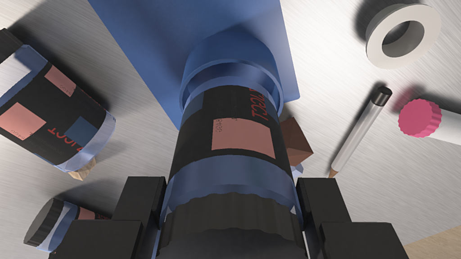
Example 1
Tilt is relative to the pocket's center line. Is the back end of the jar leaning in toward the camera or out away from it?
toward

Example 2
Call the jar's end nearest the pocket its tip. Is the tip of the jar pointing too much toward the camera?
No

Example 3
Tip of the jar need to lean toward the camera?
Yes

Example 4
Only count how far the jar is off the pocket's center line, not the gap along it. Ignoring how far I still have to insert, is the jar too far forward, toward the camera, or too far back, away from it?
It's too far forward.

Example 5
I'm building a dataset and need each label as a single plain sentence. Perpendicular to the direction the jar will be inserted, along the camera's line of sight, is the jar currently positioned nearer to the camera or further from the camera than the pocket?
It is positioned nearer to the camera.
